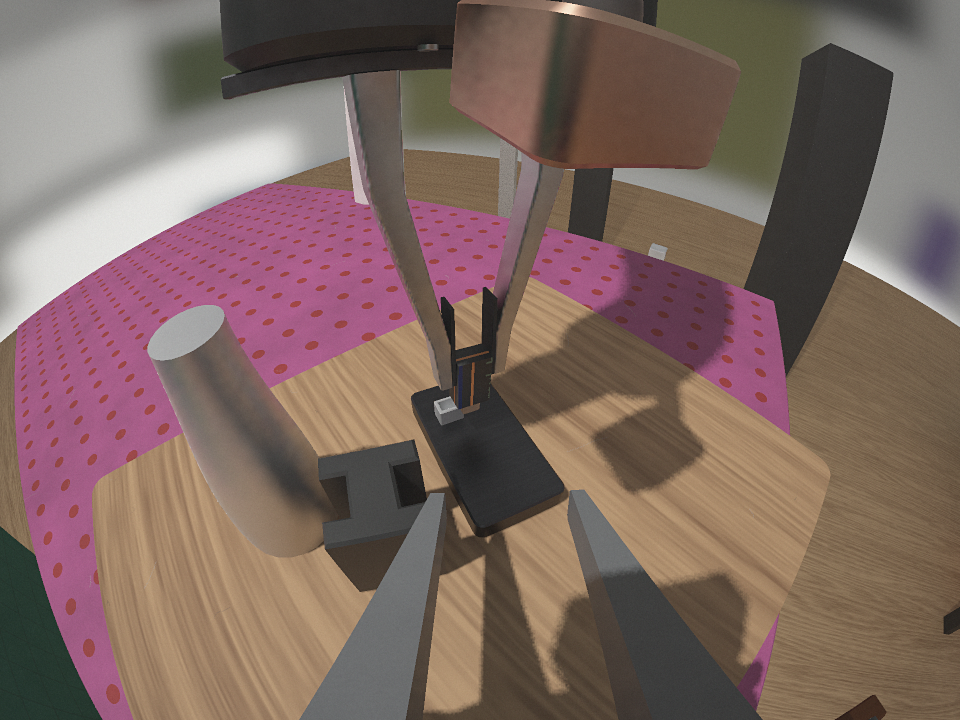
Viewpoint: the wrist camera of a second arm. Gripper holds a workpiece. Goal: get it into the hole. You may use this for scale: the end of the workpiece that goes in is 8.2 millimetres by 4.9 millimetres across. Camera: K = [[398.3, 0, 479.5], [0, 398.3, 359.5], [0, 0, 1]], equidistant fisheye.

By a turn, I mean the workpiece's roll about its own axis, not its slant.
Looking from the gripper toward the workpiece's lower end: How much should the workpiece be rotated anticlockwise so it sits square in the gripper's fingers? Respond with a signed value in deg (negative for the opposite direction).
0
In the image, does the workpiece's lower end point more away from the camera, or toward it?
away
